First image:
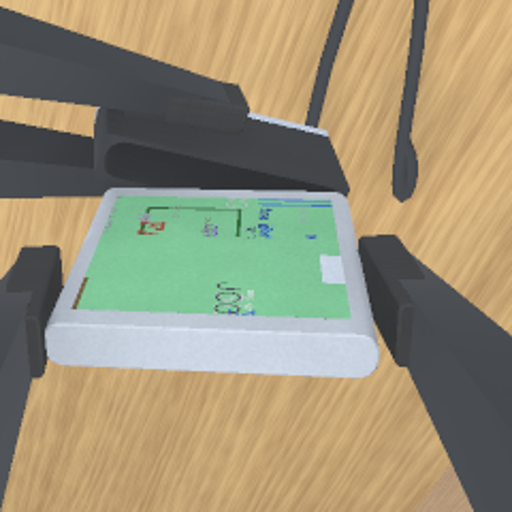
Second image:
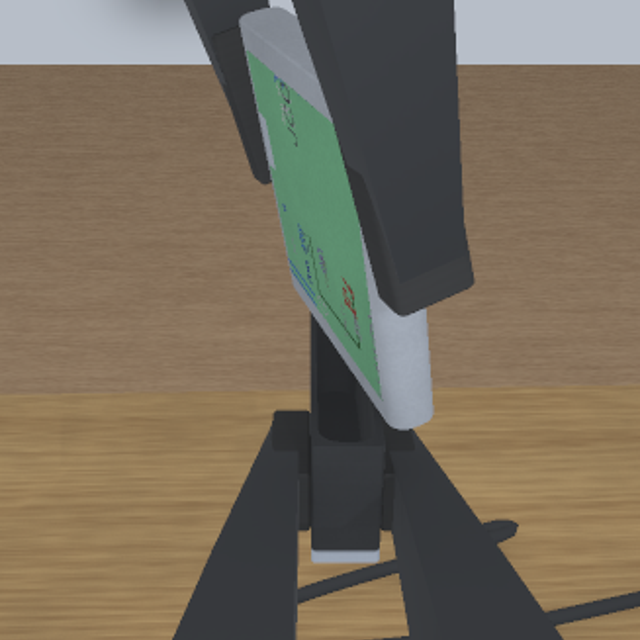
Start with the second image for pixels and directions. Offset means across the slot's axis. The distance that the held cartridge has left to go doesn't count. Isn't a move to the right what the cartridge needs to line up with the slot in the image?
No

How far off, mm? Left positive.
-3 mm

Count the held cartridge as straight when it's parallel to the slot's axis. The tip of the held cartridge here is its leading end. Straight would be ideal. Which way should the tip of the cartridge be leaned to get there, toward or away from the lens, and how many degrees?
Toward the lens, 14°

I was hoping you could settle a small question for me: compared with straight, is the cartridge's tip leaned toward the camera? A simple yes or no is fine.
No

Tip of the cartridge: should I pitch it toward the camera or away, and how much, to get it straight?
Toward, 14°

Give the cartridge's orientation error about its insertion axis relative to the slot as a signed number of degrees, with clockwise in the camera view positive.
-19°

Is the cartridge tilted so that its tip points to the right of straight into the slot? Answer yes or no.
yes

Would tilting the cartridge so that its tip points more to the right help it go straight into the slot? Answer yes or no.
no

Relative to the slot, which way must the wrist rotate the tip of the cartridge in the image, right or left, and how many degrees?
Left, 8 degrees
